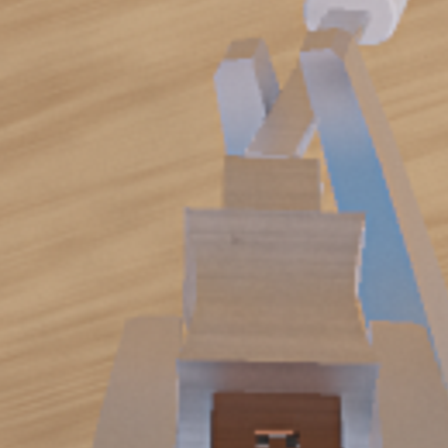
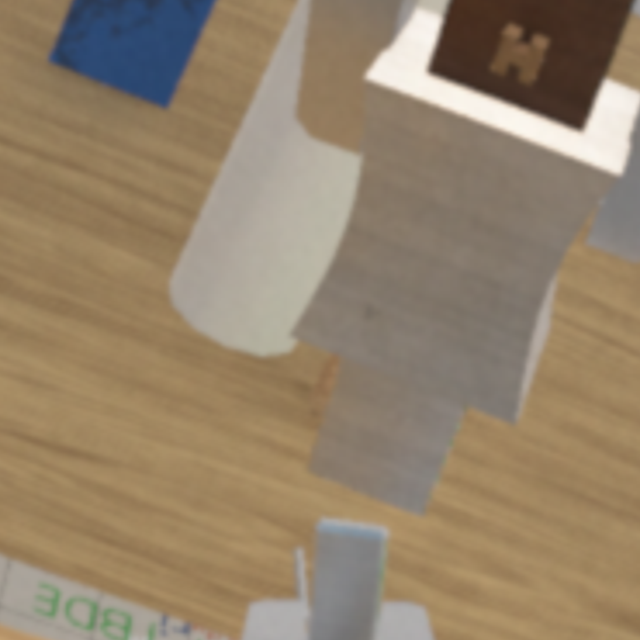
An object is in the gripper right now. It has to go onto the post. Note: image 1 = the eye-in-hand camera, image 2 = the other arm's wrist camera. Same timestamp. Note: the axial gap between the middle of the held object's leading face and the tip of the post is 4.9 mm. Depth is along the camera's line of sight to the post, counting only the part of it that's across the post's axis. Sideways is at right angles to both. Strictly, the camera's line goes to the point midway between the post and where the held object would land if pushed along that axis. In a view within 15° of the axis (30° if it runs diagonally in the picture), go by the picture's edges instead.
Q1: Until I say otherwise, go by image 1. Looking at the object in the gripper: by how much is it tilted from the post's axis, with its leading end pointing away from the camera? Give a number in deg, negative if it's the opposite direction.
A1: -4
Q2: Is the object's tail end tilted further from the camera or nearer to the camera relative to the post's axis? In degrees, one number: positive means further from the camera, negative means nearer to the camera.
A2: 4
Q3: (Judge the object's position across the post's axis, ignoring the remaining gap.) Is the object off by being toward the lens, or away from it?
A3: Toward the lens, 1 mm.
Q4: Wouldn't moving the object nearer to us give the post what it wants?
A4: No
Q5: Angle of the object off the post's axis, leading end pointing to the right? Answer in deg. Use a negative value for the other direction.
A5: -17
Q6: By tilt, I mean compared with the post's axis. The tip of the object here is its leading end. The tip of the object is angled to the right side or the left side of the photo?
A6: It is angled to the left side.
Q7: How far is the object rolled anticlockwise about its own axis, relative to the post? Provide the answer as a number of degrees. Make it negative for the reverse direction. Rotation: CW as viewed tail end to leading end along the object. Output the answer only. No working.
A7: -5
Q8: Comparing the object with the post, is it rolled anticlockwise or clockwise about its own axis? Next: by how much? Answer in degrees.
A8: 5° clockwise
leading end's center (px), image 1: (270, 178)
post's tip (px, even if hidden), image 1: (268, 164)
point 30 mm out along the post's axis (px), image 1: (203, 283)
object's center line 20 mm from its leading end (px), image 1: (272, 289)
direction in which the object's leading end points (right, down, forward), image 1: [0.01, -0.61, 0.79]
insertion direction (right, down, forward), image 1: [0.24, -0.44, 0.86]
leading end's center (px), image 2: (372, 475)
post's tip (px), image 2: (352, 524)
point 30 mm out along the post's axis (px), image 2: (378, 204)
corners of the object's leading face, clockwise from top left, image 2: (325, 431), (439, 477), (422, 520), (303, 473)
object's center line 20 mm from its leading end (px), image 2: (438, 294)
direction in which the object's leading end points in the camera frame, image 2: [-0.23, 0.70, 0.67]
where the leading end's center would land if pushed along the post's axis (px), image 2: (368, 523)
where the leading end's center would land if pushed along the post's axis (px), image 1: (279, 160)
